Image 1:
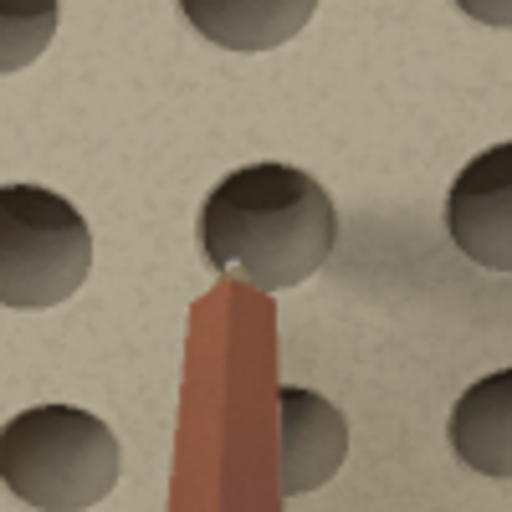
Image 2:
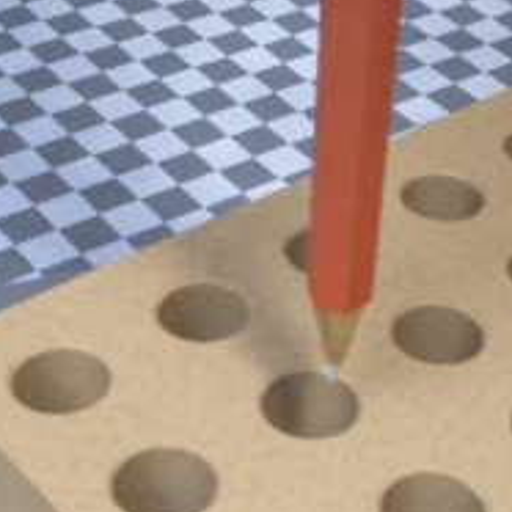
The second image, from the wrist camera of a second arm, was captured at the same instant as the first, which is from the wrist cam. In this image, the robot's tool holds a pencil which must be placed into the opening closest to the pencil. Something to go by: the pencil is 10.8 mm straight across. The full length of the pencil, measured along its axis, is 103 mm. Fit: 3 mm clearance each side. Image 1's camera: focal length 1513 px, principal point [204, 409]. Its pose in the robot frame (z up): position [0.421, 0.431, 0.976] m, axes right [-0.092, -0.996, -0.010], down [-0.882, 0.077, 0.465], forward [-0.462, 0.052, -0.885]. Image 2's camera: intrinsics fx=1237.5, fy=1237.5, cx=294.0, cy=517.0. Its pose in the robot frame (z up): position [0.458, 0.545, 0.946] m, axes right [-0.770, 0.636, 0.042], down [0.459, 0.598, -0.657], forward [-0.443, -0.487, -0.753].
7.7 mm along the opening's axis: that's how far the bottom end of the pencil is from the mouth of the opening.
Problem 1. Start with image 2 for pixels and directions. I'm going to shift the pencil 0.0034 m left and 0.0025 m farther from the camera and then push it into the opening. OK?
Not yet. Tilt the pencil's tail end 2 degrees farther from the camera, pivoting on its leading end. Then make that move, and push it straight in.
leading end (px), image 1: [236, 263]
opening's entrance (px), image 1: [269, 231]
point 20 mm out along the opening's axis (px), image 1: [274, 295]
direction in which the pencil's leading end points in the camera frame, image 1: [0.03, -0.44, 0.90]
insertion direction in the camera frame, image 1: [0.01, -0.47, 0.89]
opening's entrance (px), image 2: [310, 401]
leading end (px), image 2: [332, 379]
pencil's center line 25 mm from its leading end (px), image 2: [341, 259]
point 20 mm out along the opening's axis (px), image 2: [316, 309]
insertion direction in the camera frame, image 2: [-0.04, 0.66, 0.75]
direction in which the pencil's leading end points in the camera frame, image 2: [-0.03, 0.63, 0.78]
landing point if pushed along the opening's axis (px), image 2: [329, 412]
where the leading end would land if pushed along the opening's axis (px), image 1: [235, 239]
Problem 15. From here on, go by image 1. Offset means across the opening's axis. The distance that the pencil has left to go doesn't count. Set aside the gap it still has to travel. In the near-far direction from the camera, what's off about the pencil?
It's too far from the camera.
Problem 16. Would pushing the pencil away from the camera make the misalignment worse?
Yes
